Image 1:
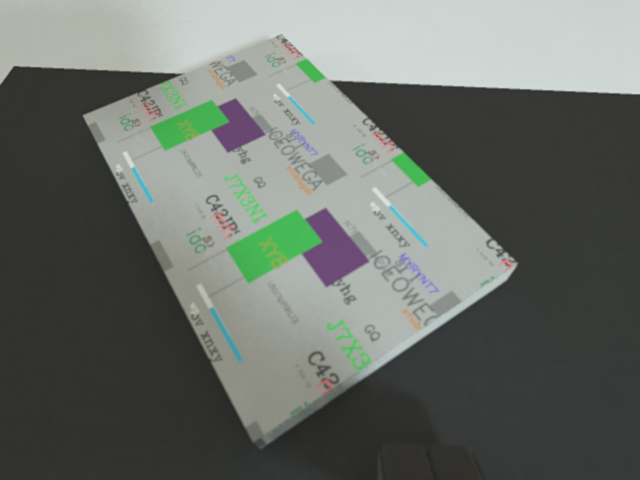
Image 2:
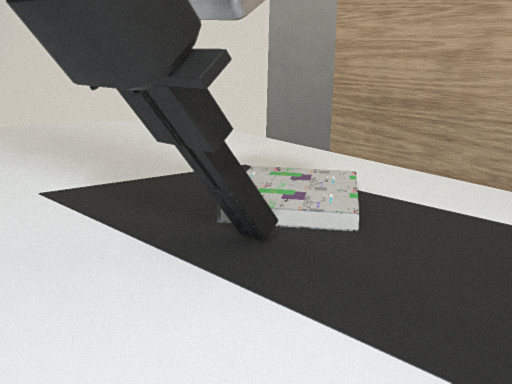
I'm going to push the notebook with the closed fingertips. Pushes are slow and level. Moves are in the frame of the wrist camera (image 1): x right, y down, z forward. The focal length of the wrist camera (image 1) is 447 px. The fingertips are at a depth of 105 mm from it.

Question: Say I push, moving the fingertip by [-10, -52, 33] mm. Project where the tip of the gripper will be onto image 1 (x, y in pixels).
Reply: [366, 250]

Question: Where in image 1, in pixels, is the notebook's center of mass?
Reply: [273, 190]

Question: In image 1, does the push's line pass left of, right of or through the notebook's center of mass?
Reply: Right of it

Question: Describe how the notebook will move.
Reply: It slides, and turns counterclockwise by about 10° (seen from above).

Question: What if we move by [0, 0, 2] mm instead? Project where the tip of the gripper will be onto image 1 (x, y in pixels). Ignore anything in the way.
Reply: [422, 471]
